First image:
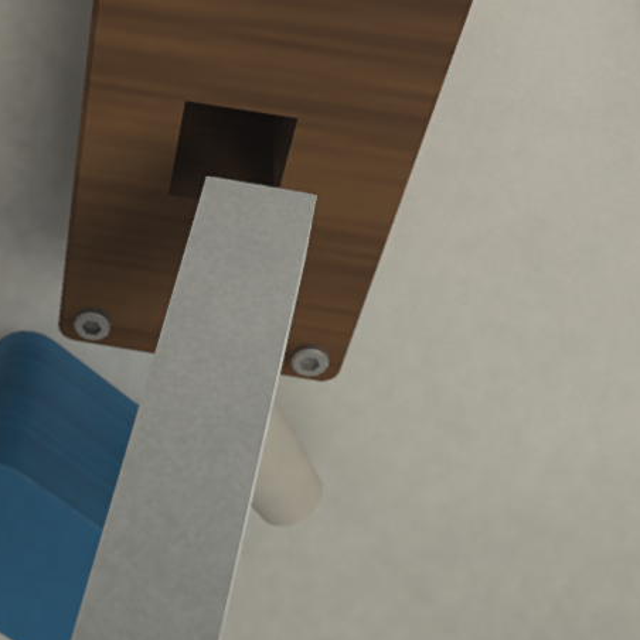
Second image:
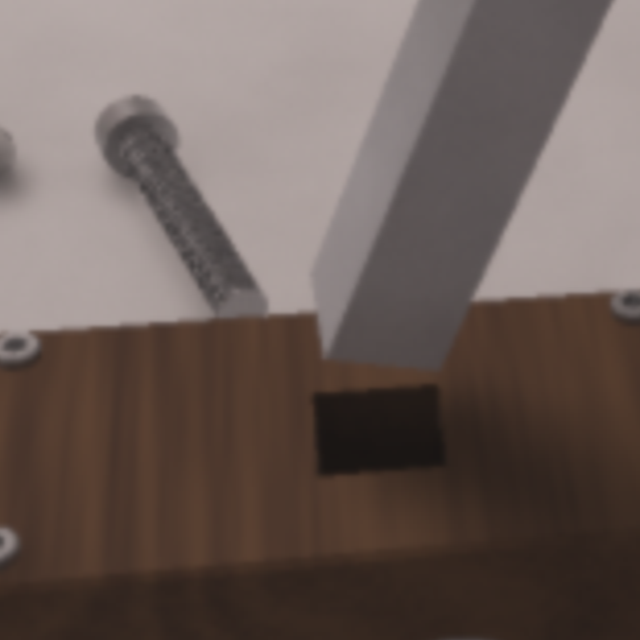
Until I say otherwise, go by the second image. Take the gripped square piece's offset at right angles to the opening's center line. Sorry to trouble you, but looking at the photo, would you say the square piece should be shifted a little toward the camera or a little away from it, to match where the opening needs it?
toward

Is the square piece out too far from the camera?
Yes

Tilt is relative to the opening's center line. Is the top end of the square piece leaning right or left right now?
Right

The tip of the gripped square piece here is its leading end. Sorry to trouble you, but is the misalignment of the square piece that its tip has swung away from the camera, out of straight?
Yes

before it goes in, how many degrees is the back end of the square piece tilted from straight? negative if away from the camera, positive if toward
+7°

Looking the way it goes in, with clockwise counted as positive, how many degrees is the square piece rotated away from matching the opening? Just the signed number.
-6

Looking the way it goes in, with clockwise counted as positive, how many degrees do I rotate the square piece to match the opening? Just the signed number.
+6

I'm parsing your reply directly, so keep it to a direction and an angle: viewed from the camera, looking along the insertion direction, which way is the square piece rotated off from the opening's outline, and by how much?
counterclockwise 6°
